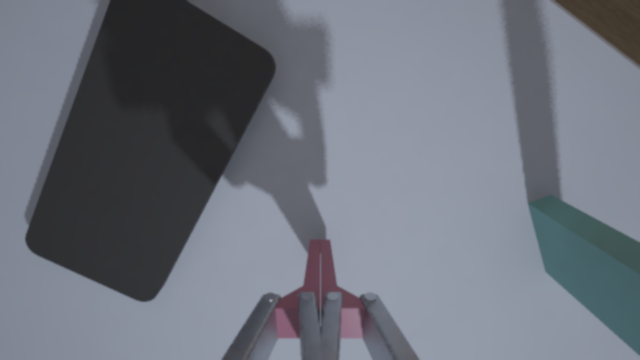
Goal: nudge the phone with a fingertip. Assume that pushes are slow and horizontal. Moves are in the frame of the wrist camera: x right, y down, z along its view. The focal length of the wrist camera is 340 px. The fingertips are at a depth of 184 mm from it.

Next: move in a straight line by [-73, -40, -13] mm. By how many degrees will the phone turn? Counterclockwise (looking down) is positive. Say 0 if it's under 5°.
0

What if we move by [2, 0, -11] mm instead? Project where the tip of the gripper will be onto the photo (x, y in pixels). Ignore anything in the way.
[324, 256]
